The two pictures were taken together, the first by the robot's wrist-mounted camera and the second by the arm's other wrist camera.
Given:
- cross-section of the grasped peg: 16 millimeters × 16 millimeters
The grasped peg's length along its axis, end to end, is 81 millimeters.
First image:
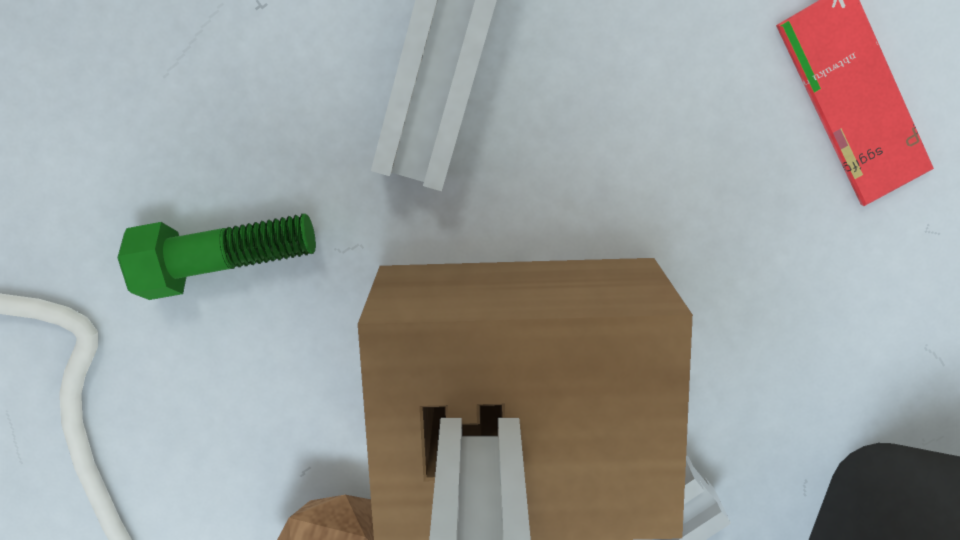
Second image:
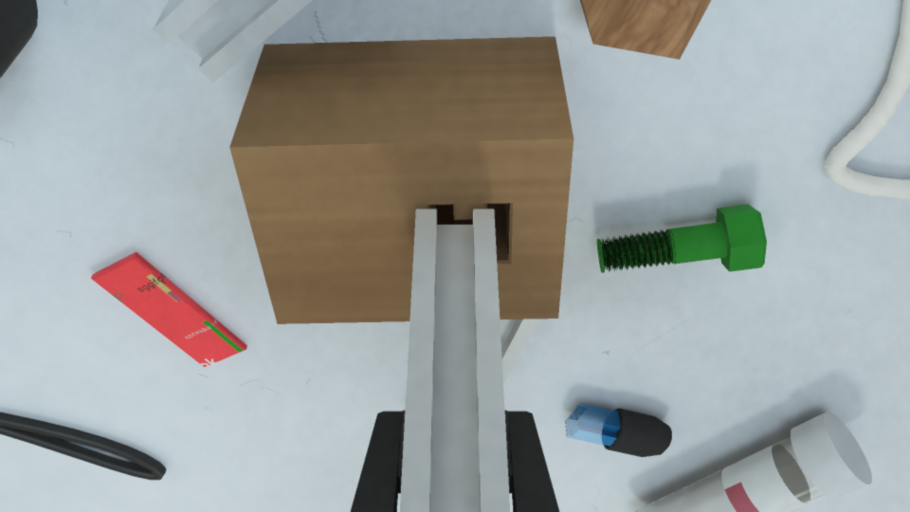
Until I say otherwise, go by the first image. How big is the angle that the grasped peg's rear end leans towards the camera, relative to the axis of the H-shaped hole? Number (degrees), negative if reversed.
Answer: 0

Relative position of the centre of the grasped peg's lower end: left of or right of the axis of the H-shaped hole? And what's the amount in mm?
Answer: right, 3.4 mm

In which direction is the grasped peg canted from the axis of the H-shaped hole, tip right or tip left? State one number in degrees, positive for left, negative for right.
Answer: 0

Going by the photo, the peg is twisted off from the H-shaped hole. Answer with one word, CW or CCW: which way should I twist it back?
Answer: CCW

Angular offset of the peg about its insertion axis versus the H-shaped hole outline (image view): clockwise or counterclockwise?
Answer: clockwise
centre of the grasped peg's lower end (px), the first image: (480, 452)
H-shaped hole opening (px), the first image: (463, 443)
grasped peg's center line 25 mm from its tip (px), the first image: (480, 522)
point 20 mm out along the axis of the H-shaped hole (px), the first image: (461, 495)
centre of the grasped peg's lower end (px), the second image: (454, 238)
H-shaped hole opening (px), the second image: (470, 235)
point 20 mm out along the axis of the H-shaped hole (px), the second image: (472, 303)
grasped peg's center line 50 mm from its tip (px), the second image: (454, 439)
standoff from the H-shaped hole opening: 2.1 mm
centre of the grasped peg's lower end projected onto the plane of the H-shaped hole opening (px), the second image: (454, 231)
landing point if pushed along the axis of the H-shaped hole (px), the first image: (480, 447)
